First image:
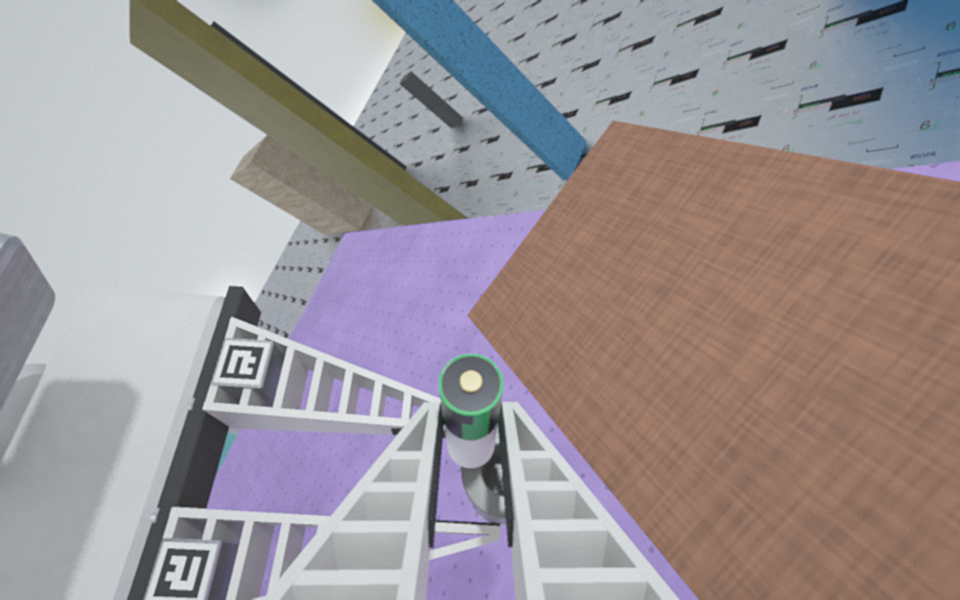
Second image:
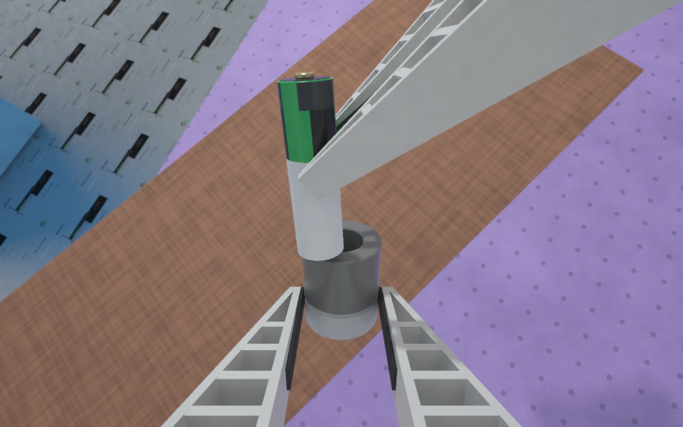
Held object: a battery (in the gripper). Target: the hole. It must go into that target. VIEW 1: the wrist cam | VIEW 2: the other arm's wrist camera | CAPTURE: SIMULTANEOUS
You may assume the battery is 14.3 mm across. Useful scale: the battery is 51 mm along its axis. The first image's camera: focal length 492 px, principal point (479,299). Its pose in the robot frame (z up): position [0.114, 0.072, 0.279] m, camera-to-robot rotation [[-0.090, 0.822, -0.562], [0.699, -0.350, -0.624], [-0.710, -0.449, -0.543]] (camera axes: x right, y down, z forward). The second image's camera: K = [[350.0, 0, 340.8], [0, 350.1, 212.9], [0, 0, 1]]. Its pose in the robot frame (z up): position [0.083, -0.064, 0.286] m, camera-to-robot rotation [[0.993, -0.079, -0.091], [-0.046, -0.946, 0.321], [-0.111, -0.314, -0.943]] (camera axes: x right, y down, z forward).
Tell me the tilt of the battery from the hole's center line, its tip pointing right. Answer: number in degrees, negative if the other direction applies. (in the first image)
-2.6

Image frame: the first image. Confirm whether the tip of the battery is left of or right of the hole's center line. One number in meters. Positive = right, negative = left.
-0.011

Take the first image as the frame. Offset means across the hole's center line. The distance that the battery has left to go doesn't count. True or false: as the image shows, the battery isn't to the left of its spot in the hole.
False

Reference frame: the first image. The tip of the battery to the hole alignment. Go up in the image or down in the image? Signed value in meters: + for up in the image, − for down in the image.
-0.007

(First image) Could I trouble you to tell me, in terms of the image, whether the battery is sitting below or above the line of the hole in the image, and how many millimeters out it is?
Above, 7 mm

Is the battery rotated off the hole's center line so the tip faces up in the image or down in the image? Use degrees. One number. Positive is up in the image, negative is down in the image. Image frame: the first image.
-3.1

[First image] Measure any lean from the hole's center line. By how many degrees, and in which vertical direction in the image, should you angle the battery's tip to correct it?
3.1° up
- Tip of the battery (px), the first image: (470,444)
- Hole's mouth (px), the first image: (506,469)
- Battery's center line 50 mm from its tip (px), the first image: (471,382)
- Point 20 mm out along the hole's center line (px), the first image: (507,456)
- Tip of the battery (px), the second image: (320,249)
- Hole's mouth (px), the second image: (341,239)
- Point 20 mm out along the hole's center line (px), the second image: (341,185)
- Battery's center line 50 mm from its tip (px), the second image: (304,78)
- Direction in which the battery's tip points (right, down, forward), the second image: [0.06, 0.91, 0.42]
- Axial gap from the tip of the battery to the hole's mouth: 0.003 m
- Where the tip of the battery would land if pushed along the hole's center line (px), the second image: (321,257)
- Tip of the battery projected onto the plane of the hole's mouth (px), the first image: (471,446)

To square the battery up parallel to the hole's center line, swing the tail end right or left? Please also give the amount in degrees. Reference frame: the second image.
Right, 3.1 degrees

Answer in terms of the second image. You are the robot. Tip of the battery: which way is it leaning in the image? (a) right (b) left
a
